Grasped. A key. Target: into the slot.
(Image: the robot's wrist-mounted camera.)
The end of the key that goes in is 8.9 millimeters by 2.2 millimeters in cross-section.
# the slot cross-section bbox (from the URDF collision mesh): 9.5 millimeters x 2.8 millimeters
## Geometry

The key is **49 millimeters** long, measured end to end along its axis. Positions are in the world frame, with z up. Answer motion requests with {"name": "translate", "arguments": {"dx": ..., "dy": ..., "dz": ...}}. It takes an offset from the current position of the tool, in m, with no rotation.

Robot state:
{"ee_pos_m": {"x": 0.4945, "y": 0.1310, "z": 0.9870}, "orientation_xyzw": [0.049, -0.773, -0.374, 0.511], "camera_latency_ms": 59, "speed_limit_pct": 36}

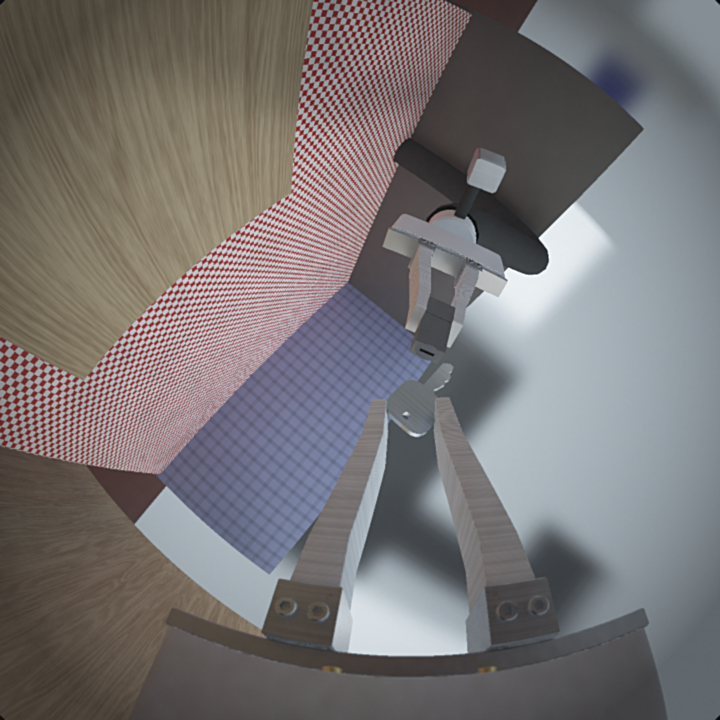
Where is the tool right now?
{"x": 0.4945, "y": 0.1310, "z": 0.9870}
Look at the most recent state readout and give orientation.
[0.049, -0.773, -0.374, 0.511]
